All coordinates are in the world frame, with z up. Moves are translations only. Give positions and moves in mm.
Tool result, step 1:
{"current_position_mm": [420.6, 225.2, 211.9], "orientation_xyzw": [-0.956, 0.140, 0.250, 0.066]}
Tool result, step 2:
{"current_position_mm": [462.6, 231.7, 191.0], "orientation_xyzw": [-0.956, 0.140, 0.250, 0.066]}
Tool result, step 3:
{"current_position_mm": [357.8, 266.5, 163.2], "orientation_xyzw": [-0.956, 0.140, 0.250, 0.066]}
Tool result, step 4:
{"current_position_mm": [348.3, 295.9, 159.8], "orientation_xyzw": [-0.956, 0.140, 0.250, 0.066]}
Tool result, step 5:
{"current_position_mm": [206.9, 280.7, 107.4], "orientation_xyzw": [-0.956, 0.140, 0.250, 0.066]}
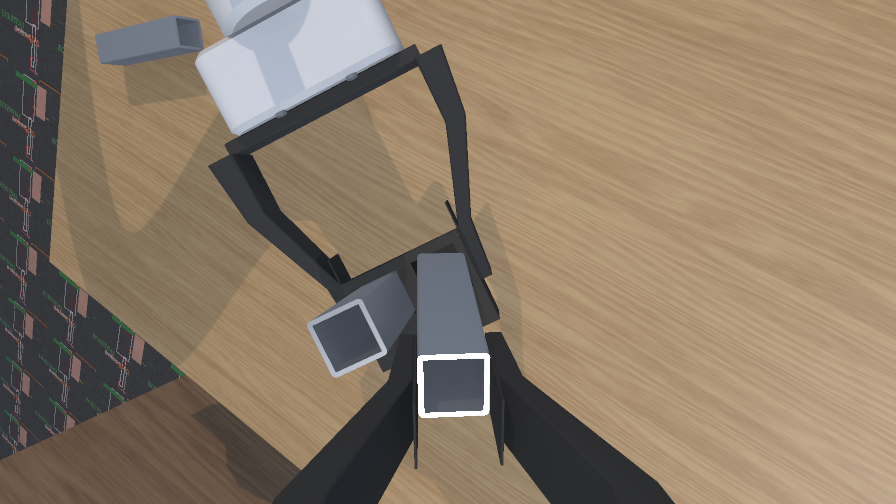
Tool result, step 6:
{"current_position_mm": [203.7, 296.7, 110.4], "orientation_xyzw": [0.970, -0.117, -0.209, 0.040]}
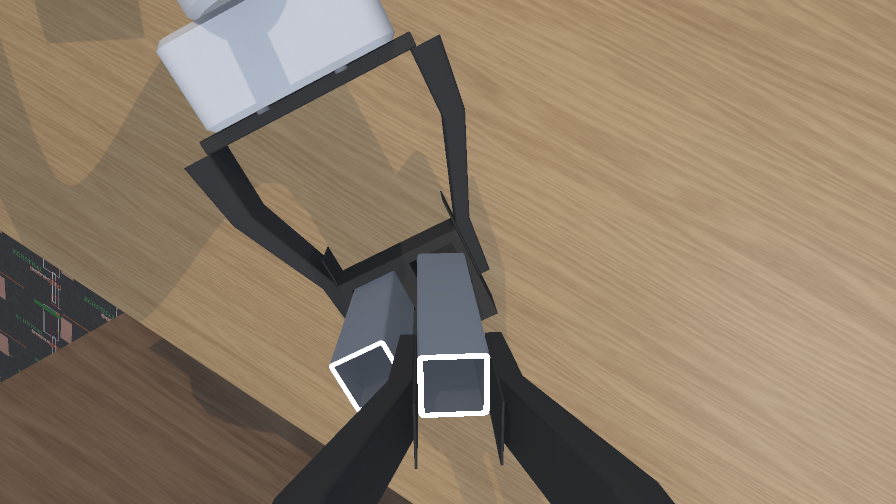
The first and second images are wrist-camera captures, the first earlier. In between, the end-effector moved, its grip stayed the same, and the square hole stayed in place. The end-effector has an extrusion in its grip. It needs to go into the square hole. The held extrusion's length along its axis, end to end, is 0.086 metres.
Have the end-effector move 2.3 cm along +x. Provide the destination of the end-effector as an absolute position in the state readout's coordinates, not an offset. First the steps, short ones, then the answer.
Now at [203.7, 296.7, 110.4]
Move by [23.0, 0.0, 0.0]
x: 203.7 + 23.0 = 226.7
y: 296.7 + 0.0 = 296.7
z: 110.4 + 0.0 = 110.4
So: [226.7, 296.7, 110.4]
